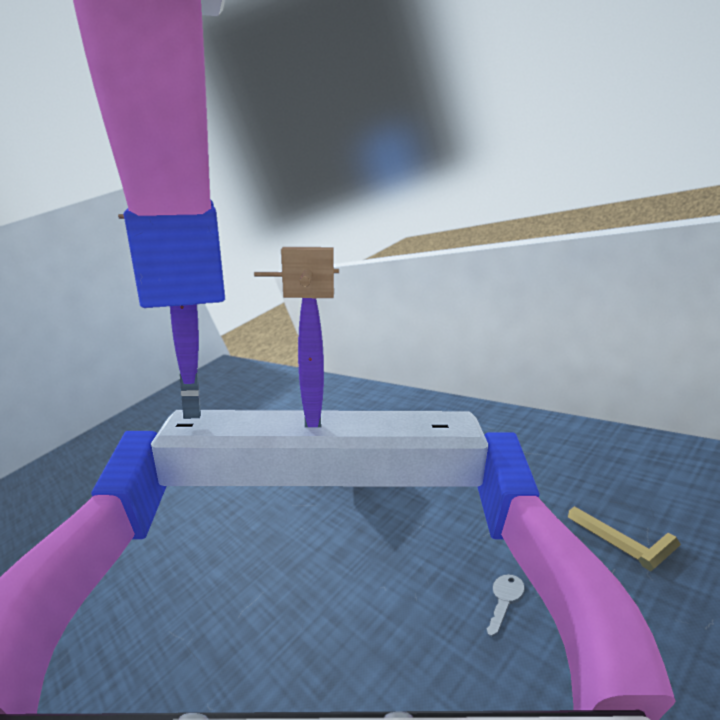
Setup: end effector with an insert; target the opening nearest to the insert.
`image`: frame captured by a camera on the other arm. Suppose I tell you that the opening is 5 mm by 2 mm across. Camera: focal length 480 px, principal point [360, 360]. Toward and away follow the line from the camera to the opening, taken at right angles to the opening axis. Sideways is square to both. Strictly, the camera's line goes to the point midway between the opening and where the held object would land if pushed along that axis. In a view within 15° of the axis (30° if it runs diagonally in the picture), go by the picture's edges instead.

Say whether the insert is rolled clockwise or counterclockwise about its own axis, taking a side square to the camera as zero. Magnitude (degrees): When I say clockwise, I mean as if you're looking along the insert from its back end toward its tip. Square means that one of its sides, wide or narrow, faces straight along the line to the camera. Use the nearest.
Can't tell exactly from this view: probably between 33° clockwise and 5° clockwise. A closer look or another angle would help.
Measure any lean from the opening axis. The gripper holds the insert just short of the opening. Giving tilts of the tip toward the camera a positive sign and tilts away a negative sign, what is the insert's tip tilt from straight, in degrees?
+5°
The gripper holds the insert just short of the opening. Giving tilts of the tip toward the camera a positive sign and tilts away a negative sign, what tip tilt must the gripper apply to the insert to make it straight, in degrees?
-5°
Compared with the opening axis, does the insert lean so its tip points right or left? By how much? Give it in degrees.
left, 3°
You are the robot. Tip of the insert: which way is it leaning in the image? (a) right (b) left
b
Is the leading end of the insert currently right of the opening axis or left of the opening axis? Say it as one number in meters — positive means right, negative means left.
0.0024
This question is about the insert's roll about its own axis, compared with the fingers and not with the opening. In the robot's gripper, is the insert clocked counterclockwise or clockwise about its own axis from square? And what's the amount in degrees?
Unclear from this view: somewhere between 14° clockwise and 13° counterclockwise. A closer look or another angle would help.
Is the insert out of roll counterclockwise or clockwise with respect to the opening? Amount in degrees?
Can't tell exactly from this view: probably between 6° clockwise and 22° counterclockwise. I'd look again from closer, or from another side.
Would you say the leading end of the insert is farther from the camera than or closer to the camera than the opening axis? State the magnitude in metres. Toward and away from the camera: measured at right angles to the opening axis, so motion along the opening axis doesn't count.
farther, 0.0001 m
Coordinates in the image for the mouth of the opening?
[184, 425]
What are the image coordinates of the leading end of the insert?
[192, 417]
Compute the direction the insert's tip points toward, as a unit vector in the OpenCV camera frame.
[-0.04, 0.95, 0.31]
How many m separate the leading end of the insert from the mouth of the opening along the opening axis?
0.0021 m
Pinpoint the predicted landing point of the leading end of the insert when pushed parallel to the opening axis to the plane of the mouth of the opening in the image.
[193, 423]
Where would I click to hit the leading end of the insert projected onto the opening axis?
[183, 419]
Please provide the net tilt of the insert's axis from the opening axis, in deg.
6°
